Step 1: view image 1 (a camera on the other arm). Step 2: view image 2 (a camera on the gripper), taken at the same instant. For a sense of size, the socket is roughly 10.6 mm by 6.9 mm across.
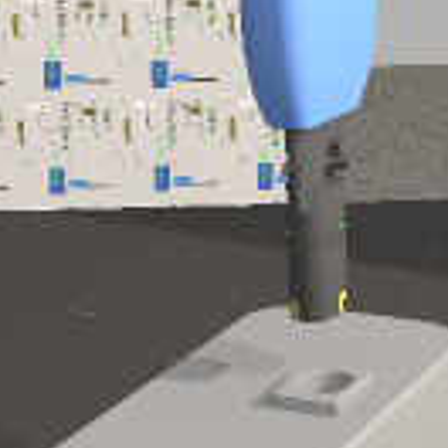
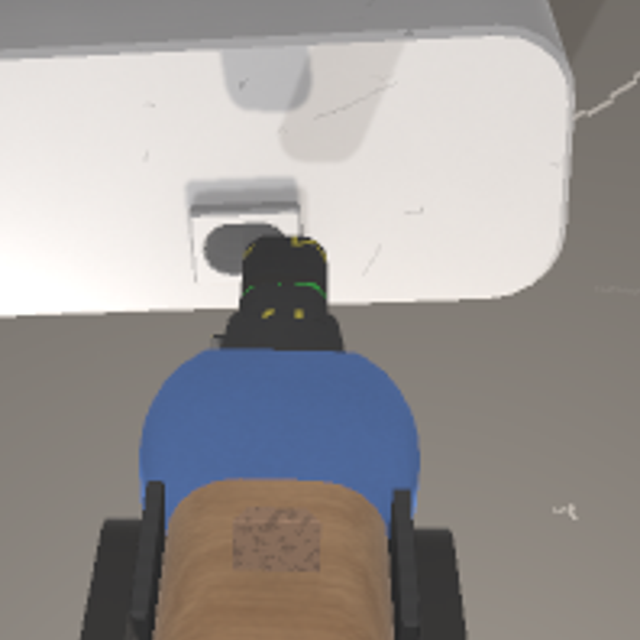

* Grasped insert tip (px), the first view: x=318, y=312
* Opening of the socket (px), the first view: x=323, y=381
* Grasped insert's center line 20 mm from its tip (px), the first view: x=314, y=170
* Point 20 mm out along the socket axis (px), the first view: x=324, y=240
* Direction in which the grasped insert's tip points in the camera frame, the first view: [0.01, 0.92, 0.39]
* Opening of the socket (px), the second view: x=246, y=249
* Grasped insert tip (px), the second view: x=285, y=258
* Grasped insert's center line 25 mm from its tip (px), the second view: x=282, y=365
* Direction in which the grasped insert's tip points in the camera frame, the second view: [0.04, -0.58, 0.82]
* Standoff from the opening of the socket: 8.1 mm
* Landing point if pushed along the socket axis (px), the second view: x=286, y=226
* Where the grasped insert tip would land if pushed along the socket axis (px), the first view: x=318, y=368
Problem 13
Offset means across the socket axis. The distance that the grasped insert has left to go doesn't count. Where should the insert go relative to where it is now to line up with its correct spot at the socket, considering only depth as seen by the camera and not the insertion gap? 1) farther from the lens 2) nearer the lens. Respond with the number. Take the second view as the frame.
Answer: 1
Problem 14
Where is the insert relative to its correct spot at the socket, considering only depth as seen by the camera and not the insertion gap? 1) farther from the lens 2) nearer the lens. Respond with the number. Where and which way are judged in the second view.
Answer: 2
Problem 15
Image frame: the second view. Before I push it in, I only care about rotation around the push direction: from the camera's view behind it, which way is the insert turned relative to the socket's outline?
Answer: Clockwise
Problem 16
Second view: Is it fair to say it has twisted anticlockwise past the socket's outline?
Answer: No
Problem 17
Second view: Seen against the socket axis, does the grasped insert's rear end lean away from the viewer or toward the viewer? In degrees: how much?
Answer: 2° toward
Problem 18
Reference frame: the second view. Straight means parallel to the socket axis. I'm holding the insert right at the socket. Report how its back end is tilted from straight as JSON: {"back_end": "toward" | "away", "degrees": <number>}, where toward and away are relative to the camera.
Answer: {"back_end": "toward", "degrees": 2}
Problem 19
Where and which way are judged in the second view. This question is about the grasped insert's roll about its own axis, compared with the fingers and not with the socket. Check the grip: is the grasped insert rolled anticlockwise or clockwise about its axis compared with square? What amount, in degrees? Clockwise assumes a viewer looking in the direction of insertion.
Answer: 0°
